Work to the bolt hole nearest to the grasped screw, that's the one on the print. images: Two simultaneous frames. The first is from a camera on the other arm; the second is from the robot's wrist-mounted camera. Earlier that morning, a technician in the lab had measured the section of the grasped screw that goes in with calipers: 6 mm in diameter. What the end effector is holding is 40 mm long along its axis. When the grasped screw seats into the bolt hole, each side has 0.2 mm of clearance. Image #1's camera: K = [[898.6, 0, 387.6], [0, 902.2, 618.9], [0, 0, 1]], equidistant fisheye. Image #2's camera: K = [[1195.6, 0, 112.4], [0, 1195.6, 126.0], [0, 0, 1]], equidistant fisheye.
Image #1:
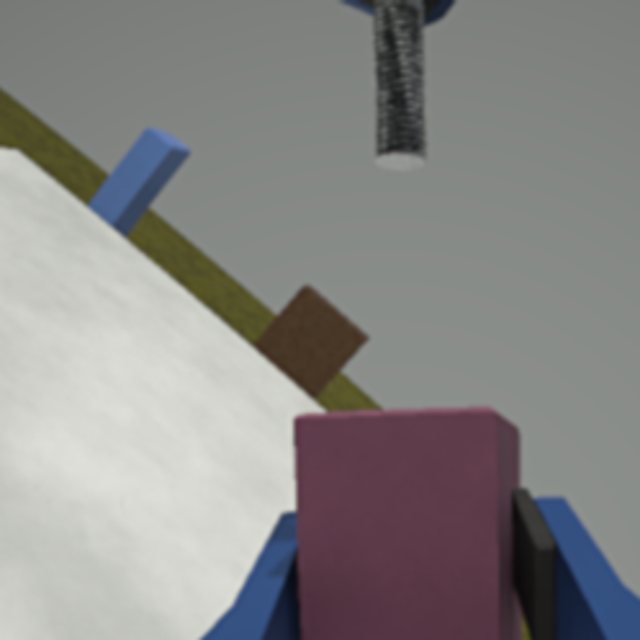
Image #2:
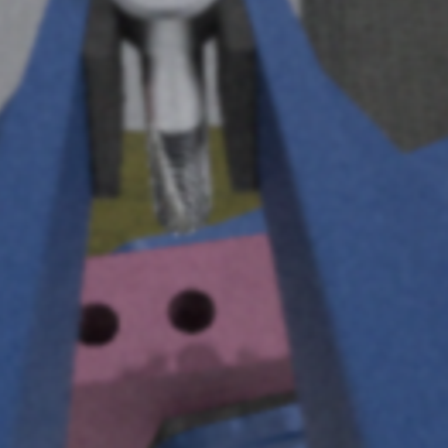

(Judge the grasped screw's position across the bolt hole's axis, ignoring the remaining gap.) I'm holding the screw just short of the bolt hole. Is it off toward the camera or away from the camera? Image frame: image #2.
It's off toward the camera.

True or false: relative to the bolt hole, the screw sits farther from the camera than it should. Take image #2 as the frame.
False

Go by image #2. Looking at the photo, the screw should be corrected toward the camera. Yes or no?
No

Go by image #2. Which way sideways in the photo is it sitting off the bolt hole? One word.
left

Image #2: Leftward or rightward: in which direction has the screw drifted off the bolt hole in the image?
Leftward

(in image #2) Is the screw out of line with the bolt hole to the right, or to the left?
left
